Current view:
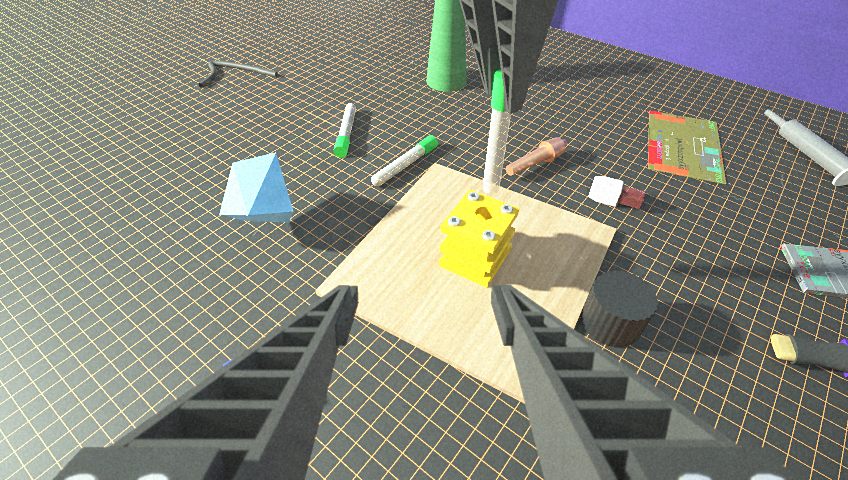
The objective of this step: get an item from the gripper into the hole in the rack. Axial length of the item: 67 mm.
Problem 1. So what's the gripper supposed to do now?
Shift the item 1.4 mm to the left and 3.1 mm further from the camera. Then push it straight in.
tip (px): [490, 192]
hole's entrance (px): [484, 213]
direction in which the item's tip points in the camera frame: [-0.01, 0.69, 0.72]
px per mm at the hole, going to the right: 1.8
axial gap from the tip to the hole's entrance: 17.7 mm
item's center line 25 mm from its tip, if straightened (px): [495, 154]
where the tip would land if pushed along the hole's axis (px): [486, 217]
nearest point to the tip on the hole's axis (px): [488, 188]
